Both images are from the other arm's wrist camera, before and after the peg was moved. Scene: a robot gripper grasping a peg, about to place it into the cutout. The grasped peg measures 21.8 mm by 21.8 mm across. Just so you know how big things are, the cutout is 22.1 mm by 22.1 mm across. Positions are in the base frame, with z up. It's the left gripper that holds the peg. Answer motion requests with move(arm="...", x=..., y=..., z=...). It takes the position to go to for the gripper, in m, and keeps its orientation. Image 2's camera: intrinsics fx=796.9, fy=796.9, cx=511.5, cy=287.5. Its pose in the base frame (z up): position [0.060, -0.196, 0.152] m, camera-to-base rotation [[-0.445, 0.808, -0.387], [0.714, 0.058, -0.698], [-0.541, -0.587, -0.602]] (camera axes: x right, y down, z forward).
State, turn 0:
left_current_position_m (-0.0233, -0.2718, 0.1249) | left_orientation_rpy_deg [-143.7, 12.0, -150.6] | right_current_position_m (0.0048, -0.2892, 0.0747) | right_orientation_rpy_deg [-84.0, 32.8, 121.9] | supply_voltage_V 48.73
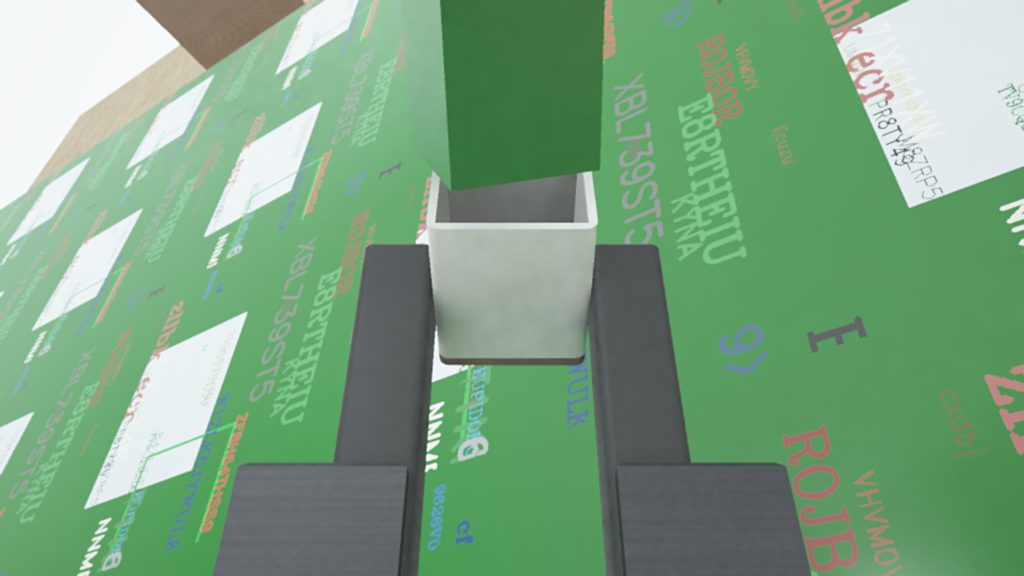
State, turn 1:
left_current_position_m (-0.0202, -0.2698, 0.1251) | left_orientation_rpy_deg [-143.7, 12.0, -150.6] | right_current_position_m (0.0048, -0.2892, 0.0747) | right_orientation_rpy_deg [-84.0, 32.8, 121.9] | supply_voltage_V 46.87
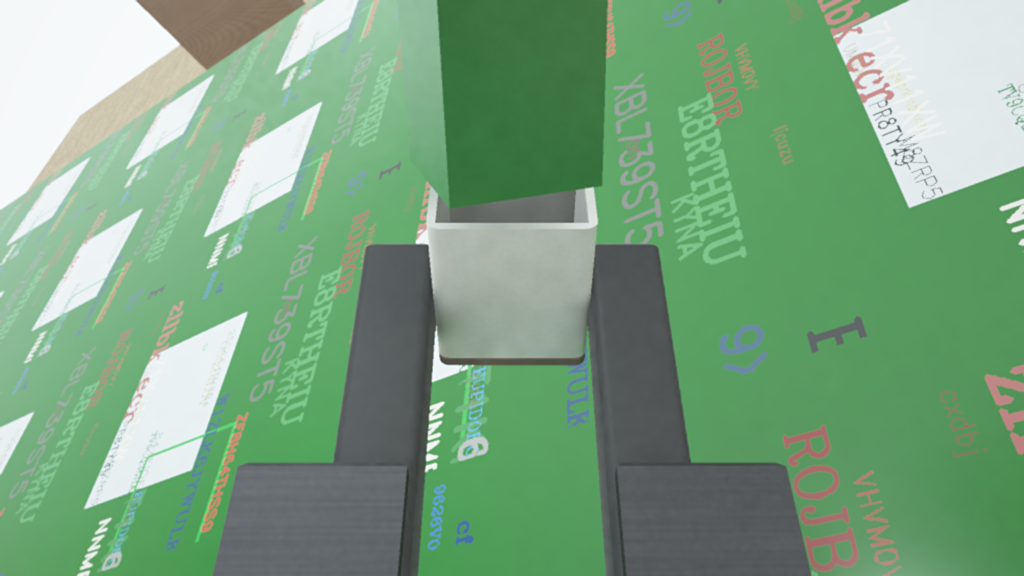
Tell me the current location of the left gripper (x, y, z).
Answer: (-0.0202, -0.2698, 0.1251)
